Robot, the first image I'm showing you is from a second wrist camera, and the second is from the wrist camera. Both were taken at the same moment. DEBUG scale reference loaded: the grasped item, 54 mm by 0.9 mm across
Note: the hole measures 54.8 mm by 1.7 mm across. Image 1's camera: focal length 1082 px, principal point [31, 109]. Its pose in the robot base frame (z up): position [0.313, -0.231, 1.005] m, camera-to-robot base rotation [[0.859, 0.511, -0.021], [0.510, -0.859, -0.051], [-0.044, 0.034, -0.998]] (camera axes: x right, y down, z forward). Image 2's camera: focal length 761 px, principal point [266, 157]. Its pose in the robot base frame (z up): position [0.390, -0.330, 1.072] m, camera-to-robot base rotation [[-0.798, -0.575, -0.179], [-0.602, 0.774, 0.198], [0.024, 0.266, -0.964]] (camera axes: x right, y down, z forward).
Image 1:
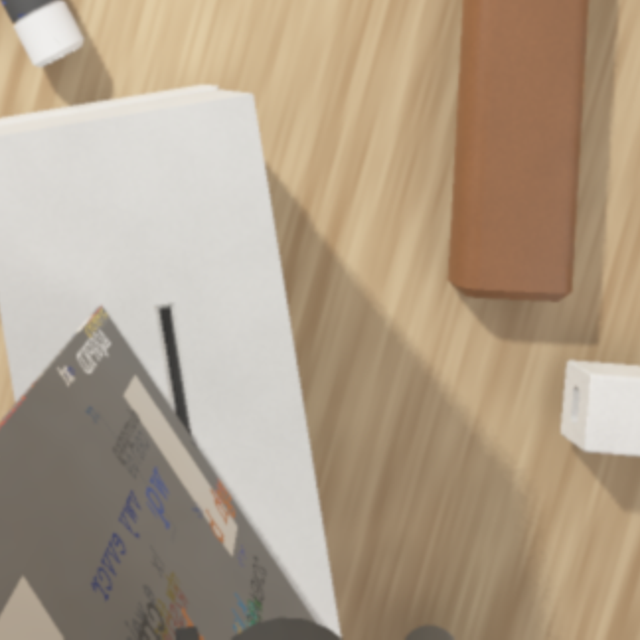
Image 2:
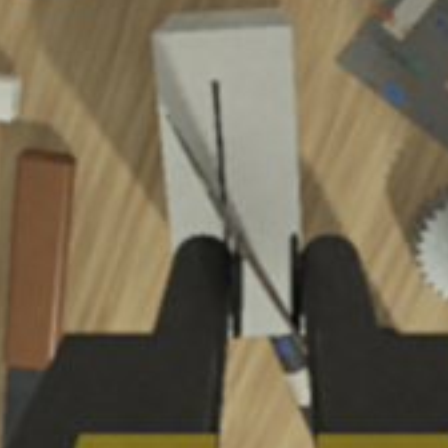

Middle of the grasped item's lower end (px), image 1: [211, 472]
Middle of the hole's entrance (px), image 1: [196, 500]
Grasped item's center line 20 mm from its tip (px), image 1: [196, 535]
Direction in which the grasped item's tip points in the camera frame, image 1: [0.25, -0.05, 0.97]
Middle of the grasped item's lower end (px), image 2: [213, 190]
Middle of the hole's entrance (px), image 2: [221, 171]
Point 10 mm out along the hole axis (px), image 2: [220, 181]
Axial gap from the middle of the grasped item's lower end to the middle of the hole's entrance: 3 mm
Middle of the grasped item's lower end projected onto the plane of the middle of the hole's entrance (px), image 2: [214, 187]
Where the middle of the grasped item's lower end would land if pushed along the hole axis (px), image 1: [209, 464]

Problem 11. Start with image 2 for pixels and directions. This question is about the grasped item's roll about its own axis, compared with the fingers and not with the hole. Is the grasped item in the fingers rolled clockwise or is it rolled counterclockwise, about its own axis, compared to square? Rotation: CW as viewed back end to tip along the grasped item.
Counterclockwise

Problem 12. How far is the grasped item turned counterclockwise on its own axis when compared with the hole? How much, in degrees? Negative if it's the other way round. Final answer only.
26

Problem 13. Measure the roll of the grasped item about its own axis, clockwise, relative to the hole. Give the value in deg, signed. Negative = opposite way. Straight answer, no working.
-26

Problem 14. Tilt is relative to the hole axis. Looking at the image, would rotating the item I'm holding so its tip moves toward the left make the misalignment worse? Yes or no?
Yes

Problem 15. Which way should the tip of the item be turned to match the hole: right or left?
Right

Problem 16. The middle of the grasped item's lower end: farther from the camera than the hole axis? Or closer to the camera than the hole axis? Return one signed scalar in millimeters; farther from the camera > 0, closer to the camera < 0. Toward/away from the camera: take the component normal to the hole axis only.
5

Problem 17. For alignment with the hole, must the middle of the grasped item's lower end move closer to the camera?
Yes

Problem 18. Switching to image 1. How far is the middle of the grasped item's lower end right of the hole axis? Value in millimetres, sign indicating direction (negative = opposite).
3
